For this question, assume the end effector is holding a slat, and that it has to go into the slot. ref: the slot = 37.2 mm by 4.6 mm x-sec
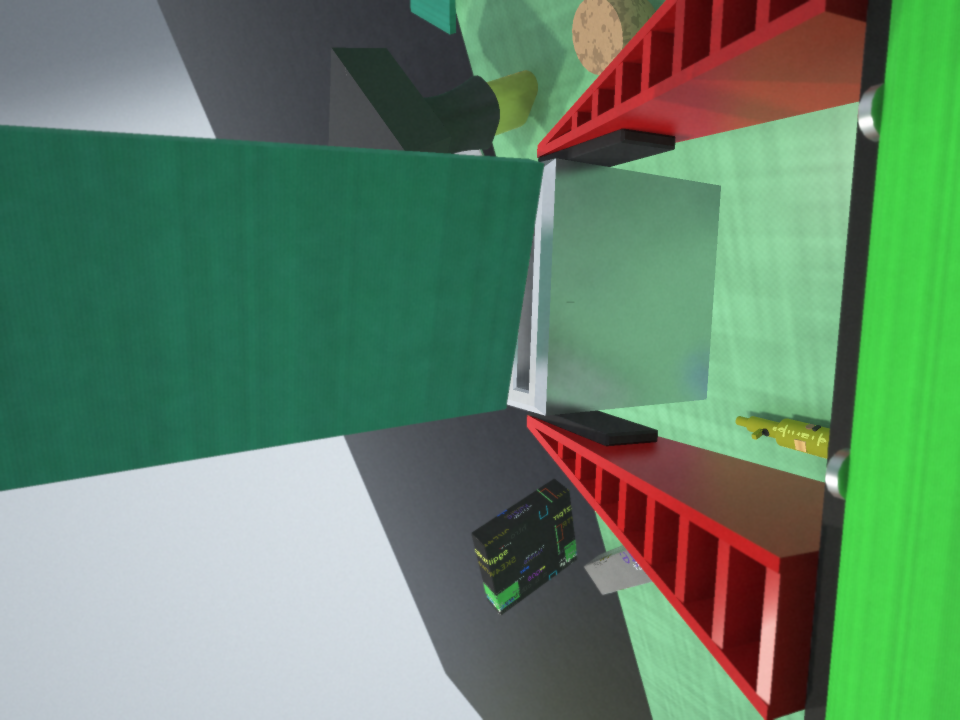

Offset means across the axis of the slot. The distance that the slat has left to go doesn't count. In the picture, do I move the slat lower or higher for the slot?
Move it lower in the picture.
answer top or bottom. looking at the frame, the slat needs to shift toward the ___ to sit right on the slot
bottom
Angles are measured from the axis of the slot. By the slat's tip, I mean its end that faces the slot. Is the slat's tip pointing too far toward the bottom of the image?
No
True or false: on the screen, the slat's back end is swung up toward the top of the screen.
False
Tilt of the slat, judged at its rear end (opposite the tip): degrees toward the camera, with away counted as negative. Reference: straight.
-2°
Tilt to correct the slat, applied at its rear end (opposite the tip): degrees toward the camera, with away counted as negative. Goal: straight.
2°
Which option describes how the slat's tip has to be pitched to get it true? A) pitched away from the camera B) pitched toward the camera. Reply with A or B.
A
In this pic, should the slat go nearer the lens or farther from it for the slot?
Farther
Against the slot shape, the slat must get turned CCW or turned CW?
CCW
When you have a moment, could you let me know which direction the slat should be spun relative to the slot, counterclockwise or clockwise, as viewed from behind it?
Counterclockwise
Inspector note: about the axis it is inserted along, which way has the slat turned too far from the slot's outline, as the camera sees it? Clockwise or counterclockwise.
clockwise
